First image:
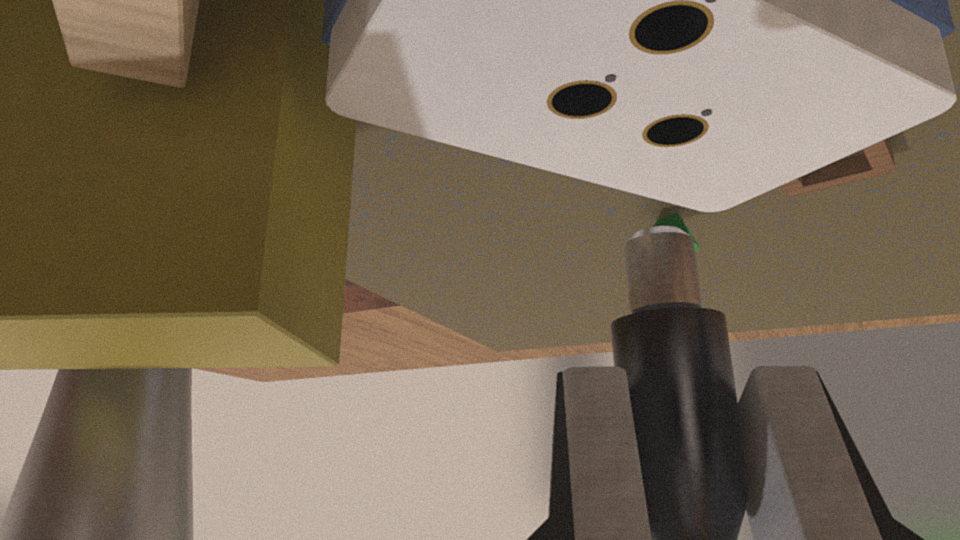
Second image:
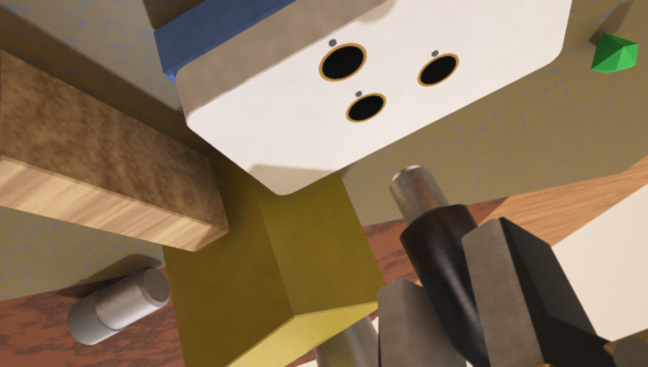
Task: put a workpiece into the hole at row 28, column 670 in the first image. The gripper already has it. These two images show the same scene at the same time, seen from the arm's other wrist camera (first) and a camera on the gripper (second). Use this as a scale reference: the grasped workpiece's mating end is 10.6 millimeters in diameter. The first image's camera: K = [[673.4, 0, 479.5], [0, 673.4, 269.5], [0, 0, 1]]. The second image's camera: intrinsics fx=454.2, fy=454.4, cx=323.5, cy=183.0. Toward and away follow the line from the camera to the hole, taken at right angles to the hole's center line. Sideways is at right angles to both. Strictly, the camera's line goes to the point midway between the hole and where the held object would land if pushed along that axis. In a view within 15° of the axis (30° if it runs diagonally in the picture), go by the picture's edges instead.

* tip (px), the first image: [657, 235]
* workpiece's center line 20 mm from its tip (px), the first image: [671, 361]
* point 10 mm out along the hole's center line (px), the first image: [676, 82]
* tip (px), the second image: [406, 174]
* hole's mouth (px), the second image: [342, 63]
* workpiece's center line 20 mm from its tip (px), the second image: [445, 247]
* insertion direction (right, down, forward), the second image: [-0.33, -0.83, 0.45]
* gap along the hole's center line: 32 mm
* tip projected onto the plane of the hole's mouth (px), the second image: [357, 78]
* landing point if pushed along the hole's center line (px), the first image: [642, 60]
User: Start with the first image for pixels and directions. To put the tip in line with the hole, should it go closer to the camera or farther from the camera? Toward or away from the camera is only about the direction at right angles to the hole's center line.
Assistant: closer
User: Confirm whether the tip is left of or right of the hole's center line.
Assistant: left
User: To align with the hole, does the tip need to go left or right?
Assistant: right
